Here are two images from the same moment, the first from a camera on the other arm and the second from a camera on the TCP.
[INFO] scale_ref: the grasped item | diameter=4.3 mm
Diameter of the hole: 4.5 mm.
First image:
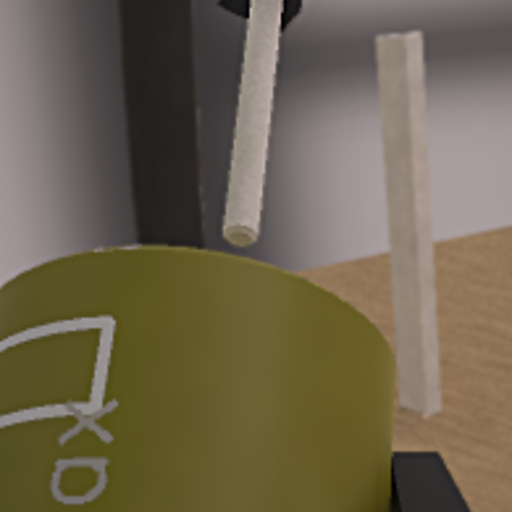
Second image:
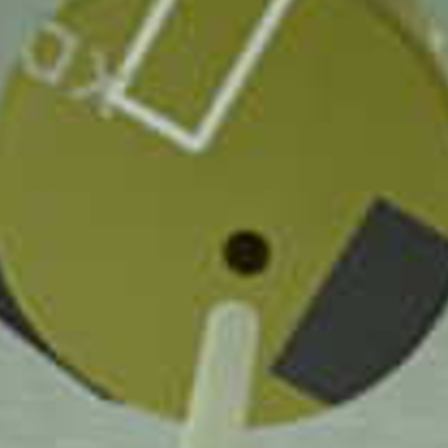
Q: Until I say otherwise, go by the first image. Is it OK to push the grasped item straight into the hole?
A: Yes. It's lined up and straight, so guide it straight in.
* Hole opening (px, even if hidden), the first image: (224, 372)
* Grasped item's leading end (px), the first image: (239, 239)
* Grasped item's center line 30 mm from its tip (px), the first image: (261, 48)
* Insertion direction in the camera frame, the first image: [-0.08, 0.91, -0.40]
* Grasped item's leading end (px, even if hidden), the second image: (233, 322)
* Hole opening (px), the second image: (246, 253)
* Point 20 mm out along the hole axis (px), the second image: (233, 329)
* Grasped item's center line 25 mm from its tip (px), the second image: (212, 440)
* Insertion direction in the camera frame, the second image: [0.00, -0.42, 0.91]
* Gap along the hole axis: 18.3 mm
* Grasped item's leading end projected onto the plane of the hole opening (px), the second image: (246, 253)
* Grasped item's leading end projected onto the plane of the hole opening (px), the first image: (224, 372)
